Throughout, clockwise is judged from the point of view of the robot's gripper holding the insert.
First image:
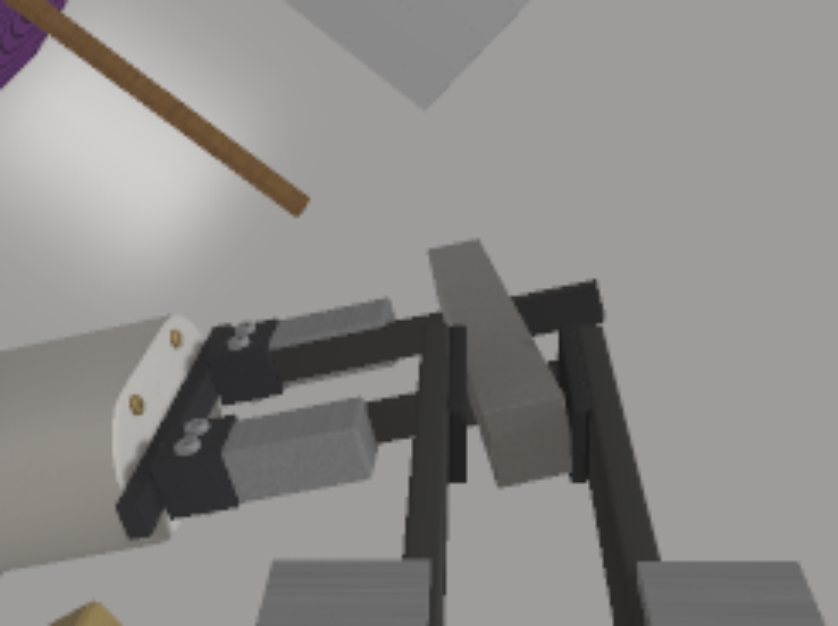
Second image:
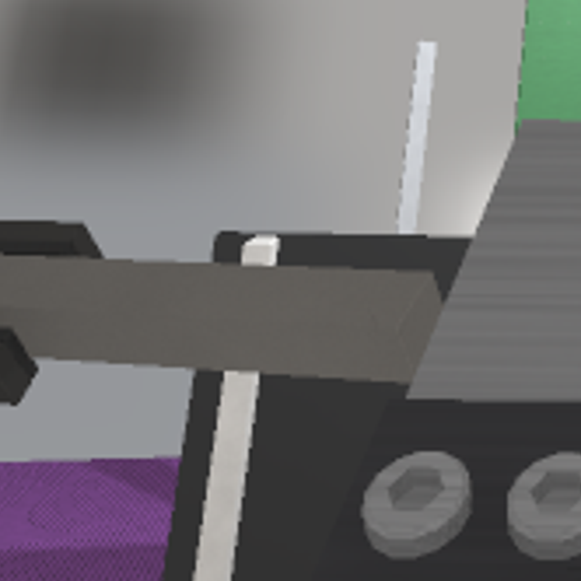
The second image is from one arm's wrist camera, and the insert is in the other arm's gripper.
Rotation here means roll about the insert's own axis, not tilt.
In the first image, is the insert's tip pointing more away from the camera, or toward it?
away
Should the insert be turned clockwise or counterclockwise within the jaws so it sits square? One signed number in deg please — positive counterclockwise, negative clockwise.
-11
